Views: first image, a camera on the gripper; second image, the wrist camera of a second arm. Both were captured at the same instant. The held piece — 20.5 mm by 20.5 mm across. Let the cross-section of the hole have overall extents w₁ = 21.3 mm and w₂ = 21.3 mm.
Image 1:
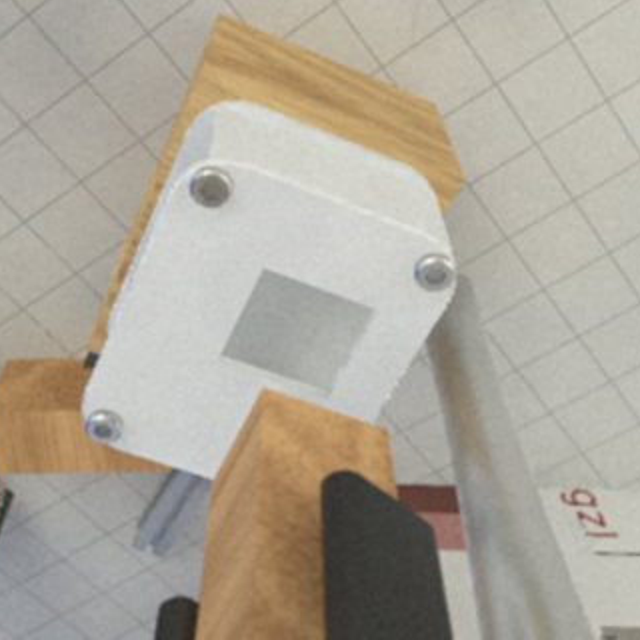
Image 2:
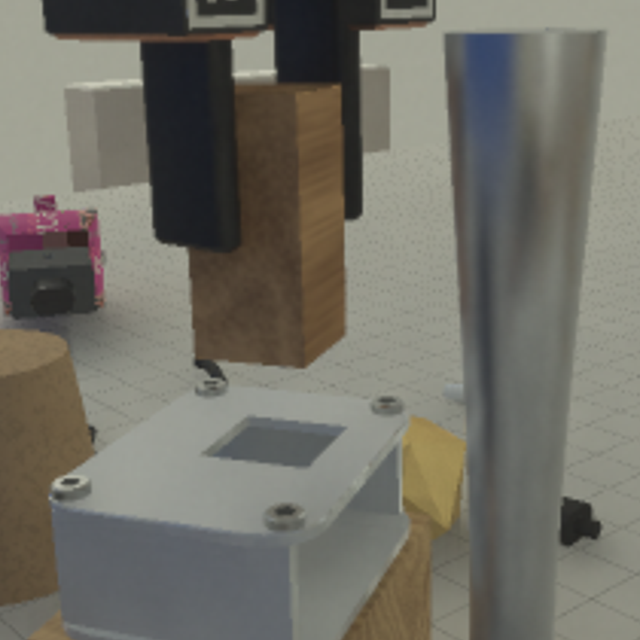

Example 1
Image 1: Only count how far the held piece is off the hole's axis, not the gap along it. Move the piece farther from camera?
No
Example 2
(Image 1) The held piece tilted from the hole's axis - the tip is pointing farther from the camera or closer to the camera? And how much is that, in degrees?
0 deg
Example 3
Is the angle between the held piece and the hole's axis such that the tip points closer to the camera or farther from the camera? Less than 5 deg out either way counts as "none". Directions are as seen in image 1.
none
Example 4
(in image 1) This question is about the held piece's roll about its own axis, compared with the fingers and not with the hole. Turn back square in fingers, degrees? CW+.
+19°
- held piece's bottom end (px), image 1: x=298, y=454
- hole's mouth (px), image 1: x=296, y=336
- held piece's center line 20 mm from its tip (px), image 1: x=299, y=567
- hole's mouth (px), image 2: x=275, y=440
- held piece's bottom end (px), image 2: x=272, y=347
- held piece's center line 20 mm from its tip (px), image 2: x=268, y=236
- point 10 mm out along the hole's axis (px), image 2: x=273, y=390
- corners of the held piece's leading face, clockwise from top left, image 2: x=194, y=359, x=244, y=327, x=346, y=335, x=305, y=369
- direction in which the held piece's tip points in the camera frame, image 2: [0.02, 0.96, 0.28]
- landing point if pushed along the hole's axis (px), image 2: x=277, y=454
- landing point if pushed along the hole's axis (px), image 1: x=298, y=367
